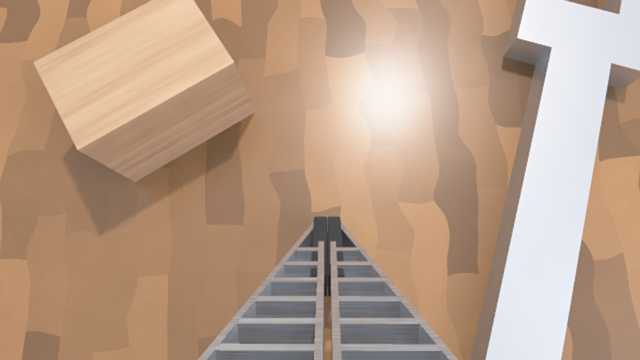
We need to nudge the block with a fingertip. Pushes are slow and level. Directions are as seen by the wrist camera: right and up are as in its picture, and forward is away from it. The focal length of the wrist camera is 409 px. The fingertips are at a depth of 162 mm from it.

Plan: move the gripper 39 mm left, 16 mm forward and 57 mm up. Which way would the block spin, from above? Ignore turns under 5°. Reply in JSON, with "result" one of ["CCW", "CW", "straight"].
{"result": "CCW"}
